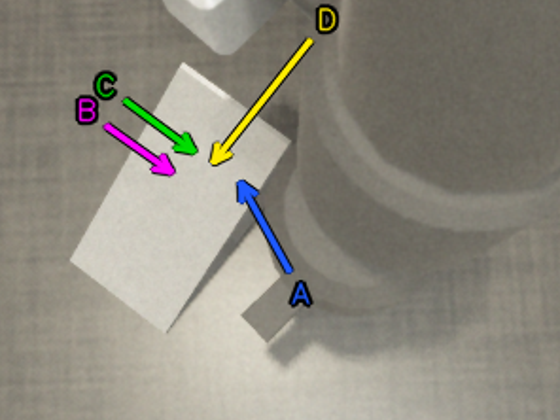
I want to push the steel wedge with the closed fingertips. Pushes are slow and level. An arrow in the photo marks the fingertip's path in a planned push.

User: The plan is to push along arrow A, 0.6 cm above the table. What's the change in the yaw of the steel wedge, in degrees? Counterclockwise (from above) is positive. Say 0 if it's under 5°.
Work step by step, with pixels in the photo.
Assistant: The push goes from (289, 270) to (241, 183).
In the photo, it goes mostly up.
The center of mass is at (196, 185). Projected to the push's height, it's at (198, 191).
The push's line passes right of the center of mass.
Pushing up, right of the center of mass, turns it counterclockwise.
Answer: 11
